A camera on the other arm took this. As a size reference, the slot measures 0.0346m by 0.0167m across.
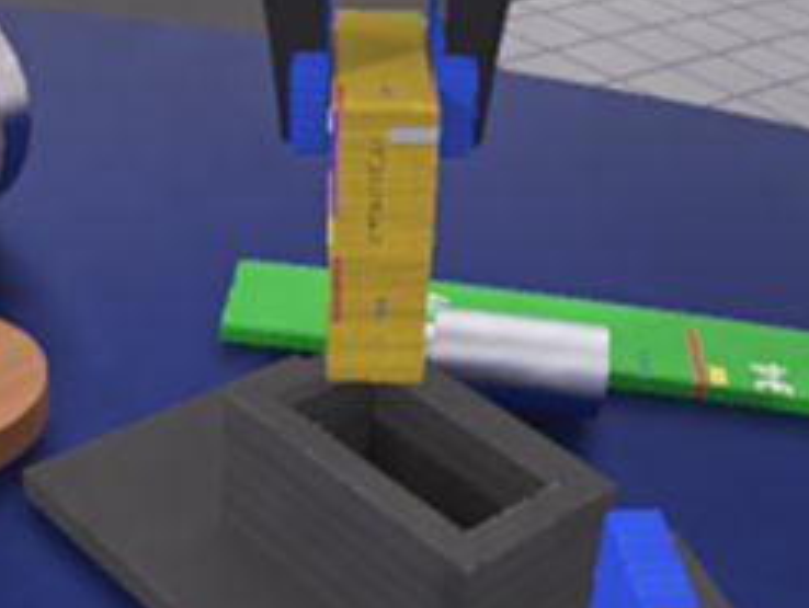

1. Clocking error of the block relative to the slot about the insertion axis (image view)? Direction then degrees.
CW 42 deg
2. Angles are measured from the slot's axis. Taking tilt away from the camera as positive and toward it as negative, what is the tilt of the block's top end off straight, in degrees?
-3°
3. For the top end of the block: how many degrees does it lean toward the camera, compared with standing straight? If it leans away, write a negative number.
+3°
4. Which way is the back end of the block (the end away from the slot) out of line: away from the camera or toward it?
Toward it
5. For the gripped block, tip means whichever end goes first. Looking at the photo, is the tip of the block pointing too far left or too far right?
It's pointing too far right.
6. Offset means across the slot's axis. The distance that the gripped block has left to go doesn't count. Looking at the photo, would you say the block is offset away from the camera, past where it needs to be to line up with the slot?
Yes
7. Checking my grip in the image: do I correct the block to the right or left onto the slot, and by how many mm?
Right, 8.1 mm
